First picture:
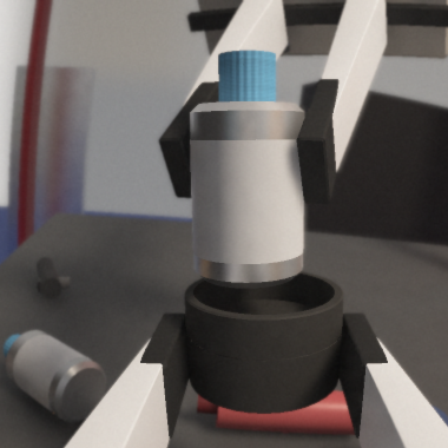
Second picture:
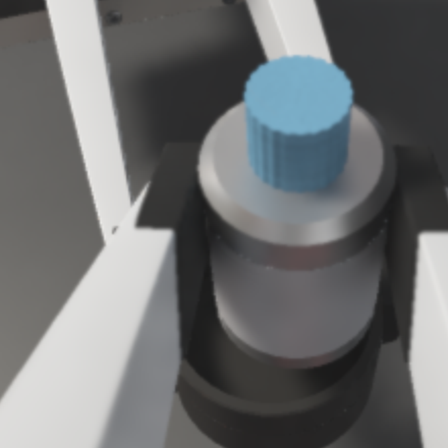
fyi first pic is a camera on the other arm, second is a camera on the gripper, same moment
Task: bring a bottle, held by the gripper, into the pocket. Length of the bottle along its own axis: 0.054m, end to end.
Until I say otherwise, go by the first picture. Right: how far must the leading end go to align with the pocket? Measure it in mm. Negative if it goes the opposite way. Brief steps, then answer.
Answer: Leading end at (248, 274), pocket at (264, 289)
Gap along the axis ≈ 3.6 mm
Pushed straight in, it lands at (248, 287)
Its miss has a component of 15.5 px left
Scale that way ≈ 3.98 px/mm
Offset = 15.5 / 3.98 = 3.9 mm
Final answer: 3.9
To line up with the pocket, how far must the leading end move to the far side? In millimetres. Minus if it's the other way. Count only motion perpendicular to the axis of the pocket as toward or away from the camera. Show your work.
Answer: The first picture: leading end at (248, 274), pocket at (264, 289)
The second picture: leading end at (295, 303), pocket at (272, 311)
Let g be the gap along the axis, d the offset away from the first picture's camera, and s the offset to the right in the first picture
s ≈ -3.9 mm
In the first picture it looks 3.9 mm out along the axis: 0.95 g + 0.31 d = 3.9
In the second picture it looks 1.3 mm out along the axis: 0.47 g - 0.86 d - 0.21 s = 1.3
Solving: g = 3.6 mm, d = 1.4 mm
Final answer: -1.4
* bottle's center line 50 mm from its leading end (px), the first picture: (247, 70)
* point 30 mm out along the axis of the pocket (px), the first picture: (264, 168)
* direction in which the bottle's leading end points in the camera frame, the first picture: [0.00, 0.95, 0.30]
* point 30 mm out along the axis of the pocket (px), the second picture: (269, 216)
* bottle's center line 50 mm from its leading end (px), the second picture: (298, 113)
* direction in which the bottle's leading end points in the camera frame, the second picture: [0.00, 0.68, 0.73]
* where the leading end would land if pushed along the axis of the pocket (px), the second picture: (295, 312)
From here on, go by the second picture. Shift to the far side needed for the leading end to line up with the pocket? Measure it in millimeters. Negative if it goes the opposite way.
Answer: 0.3
